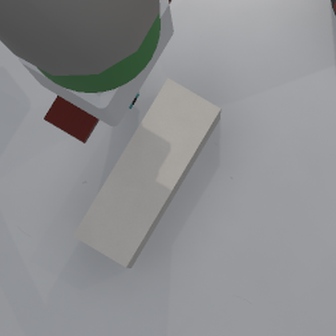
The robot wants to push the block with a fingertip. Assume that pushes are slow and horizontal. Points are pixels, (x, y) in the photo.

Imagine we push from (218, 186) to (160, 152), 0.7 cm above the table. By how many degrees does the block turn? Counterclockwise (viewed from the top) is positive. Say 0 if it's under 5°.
23
